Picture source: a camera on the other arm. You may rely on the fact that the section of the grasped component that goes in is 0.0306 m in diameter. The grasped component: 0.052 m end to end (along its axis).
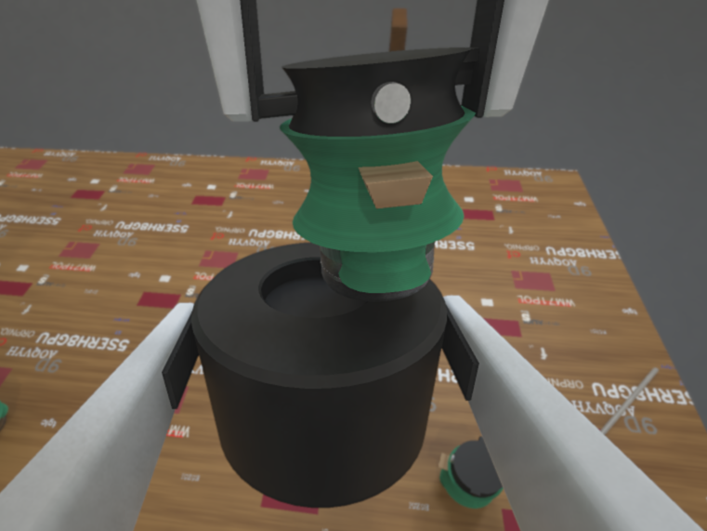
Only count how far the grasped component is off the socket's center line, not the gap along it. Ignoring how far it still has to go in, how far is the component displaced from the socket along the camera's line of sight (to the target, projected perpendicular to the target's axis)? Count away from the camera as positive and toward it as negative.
-4 mm

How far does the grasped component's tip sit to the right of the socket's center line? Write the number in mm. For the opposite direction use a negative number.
17

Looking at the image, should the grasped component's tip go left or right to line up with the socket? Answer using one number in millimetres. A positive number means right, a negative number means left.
-17
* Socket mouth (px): (317, 283)
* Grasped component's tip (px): (376, 273)
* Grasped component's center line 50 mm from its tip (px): (373, 70)
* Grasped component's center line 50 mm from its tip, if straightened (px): (389, 69)
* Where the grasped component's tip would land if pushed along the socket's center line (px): (375, 291)
